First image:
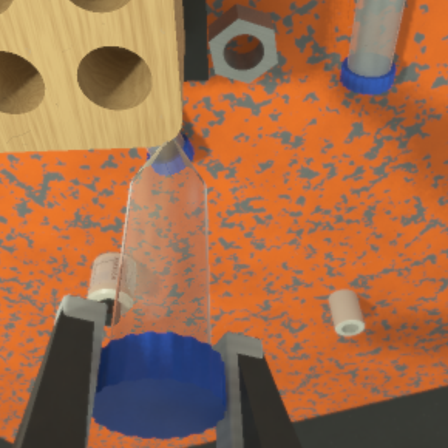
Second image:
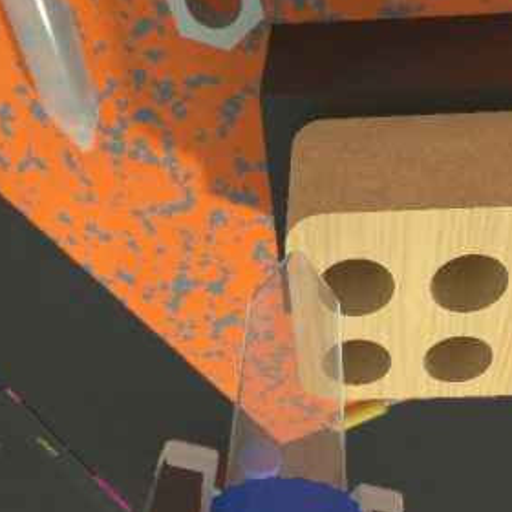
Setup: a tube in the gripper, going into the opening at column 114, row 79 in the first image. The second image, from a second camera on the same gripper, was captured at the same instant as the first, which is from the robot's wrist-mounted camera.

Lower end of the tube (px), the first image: (170, 147)
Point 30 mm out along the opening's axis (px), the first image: (101, 144)
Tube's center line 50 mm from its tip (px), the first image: (163, 283)
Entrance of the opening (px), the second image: (355, 288)
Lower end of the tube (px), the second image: (296, 258)
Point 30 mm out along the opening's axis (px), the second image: (360, 368)
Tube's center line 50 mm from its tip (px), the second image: (289, 420)
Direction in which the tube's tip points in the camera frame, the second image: [0.00, -0.66, 0.75]
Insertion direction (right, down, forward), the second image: [0.00, -0.66, 0.75]
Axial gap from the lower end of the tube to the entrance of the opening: 9 mm
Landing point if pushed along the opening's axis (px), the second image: (297, 237)
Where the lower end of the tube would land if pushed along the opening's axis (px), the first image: (171, 128)

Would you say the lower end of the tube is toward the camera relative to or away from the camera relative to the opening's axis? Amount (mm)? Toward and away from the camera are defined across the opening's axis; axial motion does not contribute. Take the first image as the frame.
Away, 15 mm

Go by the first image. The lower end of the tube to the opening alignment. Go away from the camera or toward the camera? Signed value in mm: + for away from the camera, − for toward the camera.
-15

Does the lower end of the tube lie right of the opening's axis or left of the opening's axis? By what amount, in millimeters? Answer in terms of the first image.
Right, 19 mm

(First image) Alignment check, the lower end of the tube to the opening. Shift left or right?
Left
